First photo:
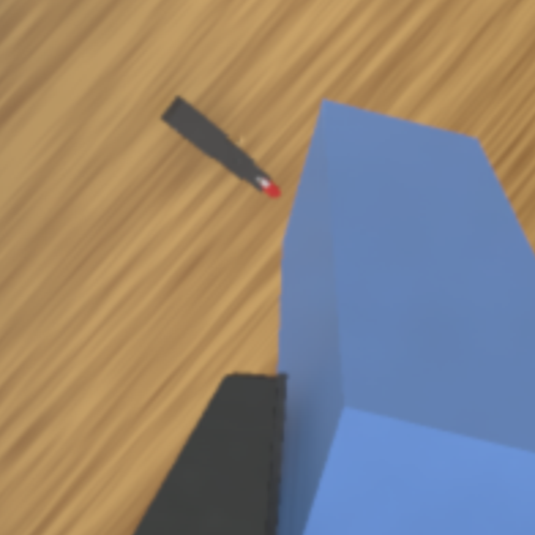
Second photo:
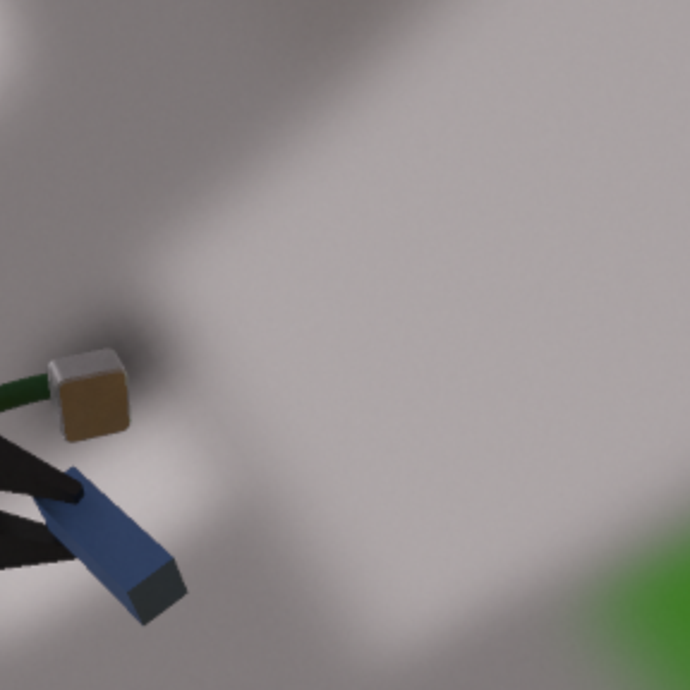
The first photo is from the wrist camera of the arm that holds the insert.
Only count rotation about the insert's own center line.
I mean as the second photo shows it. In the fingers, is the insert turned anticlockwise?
Yes
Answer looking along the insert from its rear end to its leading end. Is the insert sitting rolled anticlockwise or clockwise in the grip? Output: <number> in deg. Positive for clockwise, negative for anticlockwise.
10
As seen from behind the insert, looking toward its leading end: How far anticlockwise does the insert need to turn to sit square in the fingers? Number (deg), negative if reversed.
10
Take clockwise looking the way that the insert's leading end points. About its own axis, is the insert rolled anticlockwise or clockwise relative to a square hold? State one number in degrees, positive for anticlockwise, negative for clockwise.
-10
